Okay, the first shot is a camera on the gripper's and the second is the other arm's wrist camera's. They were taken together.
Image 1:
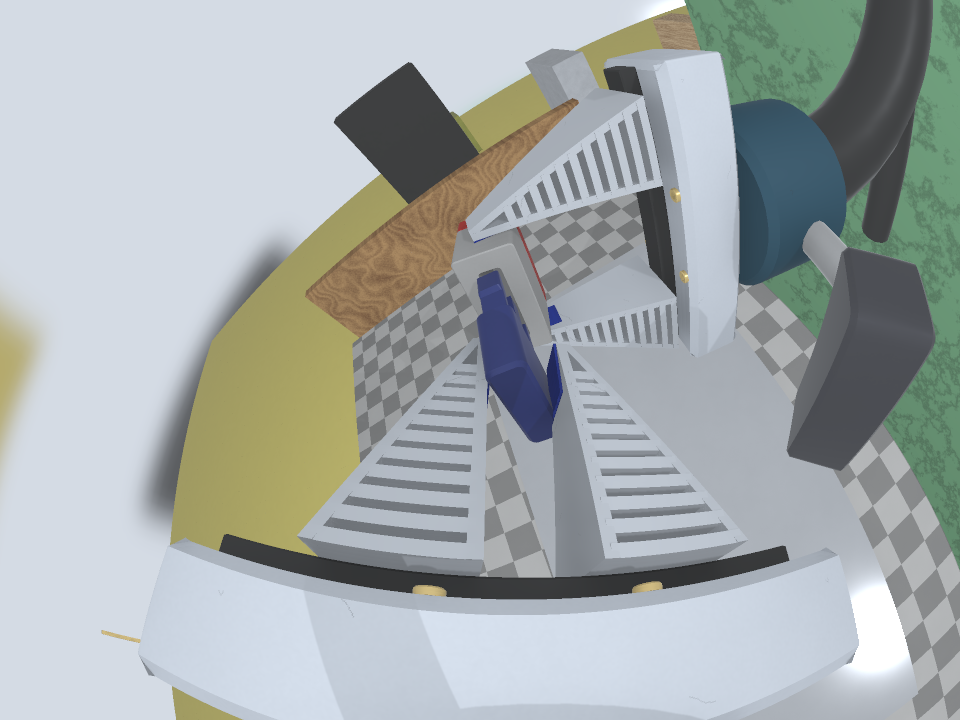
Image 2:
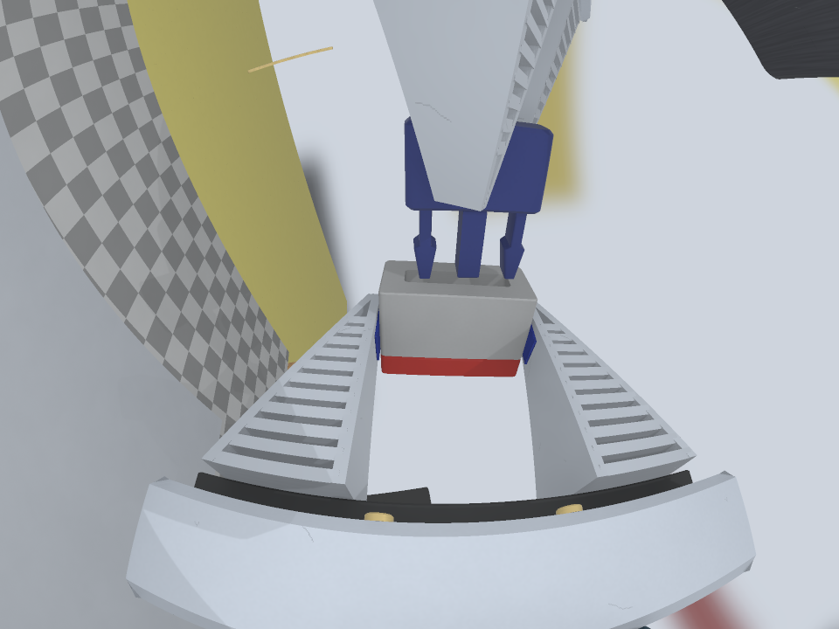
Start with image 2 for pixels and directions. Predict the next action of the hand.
Swing the gripped buckle's tail end 8° to the far side, pivoting on its leading end. Move the gripped buckle 2 mm left. Then push it straight in.
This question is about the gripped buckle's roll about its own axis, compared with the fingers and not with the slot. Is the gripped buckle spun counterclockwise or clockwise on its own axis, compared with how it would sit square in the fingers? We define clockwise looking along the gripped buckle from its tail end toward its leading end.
counterclockwise
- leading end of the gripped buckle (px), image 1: (503, 305)
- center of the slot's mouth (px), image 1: (506, 306)
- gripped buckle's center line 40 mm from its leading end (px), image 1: (527, 400)
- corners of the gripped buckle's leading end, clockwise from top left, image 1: (476, 279), (497, 269), (527, 329), (509, 336)
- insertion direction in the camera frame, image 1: [0.04, -0.72, 0.69]
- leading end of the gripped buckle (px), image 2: (466, 271)
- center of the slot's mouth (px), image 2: (457, 277)
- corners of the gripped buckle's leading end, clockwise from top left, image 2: (418, 264), (508, 265), (514, 279), (419, 278)
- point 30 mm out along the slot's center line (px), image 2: (468, 176)
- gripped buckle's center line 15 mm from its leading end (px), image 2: (471, 225)
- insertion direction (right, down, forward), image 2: [-0.04, 0.83, 0.56]
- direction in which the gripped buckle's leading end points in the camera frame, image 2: [-0.01, 0.74, 0.67]
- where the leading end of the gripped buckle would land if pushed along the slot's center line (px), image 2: (465, 278)
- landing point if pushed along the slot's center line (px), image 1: (503, 301)
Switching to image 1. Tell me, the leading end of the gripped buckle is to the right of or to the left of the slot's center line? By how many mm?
left, 1 mm
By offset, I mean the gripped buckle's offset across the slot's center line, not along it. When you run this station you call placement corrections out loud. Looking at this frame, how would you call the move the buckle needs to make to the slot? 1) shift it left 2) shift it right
2
